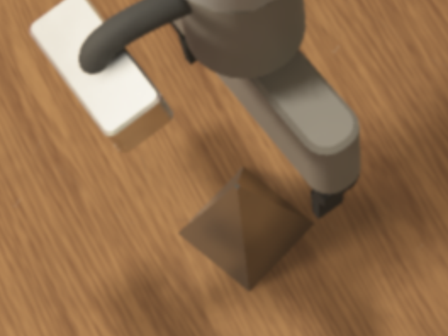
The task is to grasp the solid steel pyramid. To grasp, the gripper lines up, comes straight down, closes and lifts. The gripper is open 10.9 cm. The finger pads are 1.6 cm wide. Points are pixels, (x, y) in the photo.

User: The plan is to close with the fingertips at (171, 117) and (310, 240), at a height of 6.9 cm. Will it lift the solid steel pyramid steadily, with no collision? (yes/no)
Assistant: no
